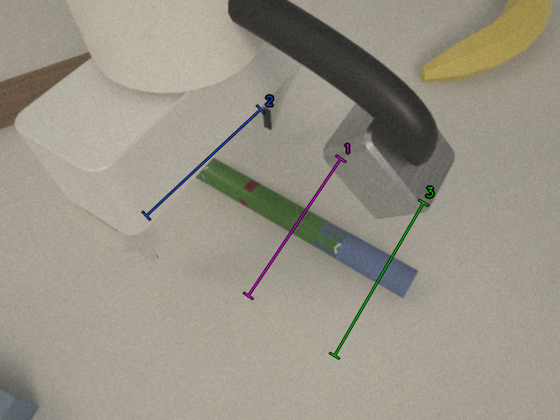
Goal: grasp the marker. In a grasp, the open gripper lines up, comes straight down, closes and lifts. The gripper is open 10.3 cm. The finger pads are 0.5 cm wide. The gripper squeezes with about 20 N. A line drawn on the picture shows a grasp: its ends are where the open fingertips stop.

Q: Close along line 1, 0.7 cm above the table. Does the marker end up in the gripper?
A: Yes
